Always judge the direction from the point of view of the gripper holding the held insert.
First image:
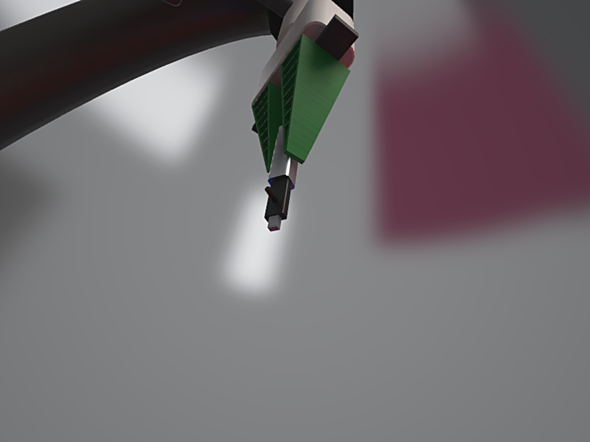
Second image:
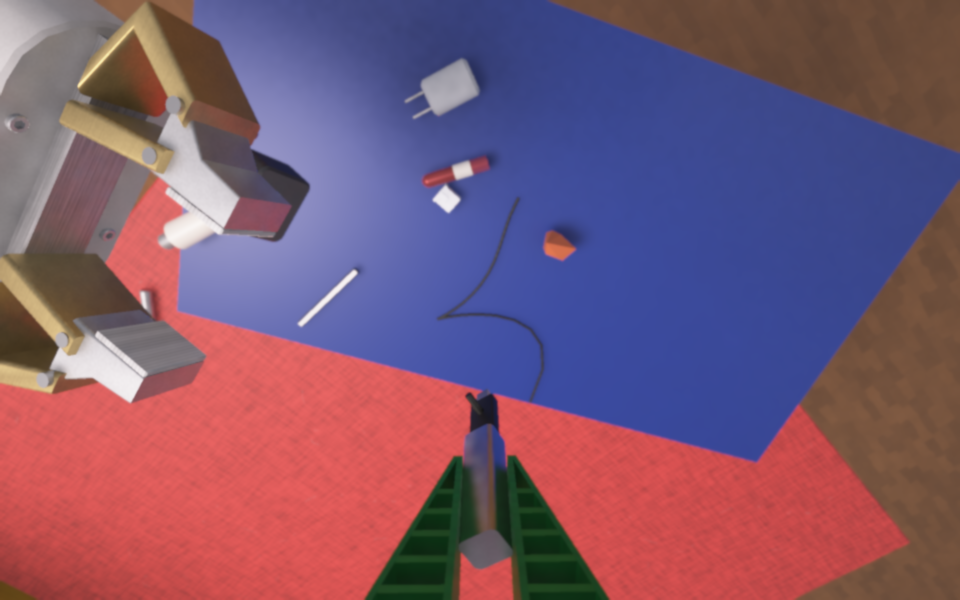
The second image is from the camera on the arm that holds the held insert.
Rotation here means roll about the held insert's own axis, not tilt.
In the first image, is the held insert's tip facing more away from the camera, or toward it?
toward
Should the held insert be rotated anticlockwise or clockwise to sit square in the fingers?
clockwise
